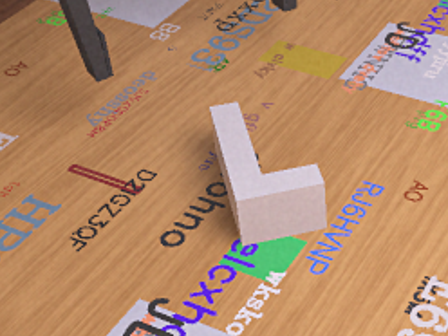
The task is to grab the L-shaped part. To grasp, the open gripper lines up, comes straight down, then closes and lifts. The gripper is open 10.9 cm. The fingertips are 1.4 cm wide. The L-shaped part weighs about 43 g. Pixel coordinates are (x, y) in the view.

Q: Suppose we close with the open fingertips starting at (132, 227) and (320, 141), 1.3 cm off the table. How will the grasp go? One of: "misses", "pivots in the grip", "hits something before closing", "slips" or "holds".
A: holds
